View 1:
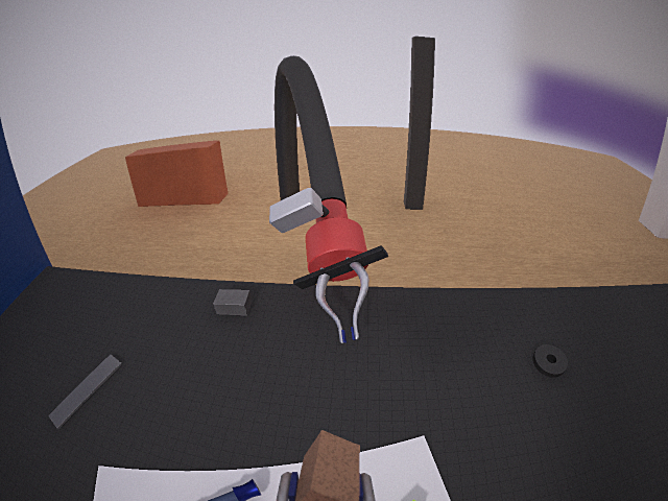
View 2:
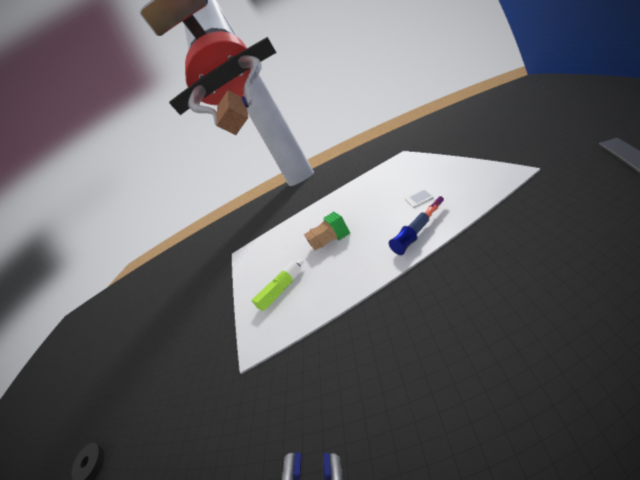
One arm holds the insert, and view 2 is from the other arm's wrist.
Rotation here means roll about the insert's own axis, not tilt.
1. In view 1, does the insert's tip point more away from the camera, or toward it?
Away
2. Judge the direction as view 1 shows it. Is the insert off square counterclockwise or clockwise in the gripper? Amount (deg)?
26° clockwise
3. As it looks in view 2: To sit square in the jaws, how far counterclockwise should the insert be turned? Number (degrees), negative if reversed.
-26
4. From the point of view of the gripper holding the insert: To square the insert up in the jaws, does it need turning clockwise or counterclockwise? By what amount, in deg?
26° counterclockwise
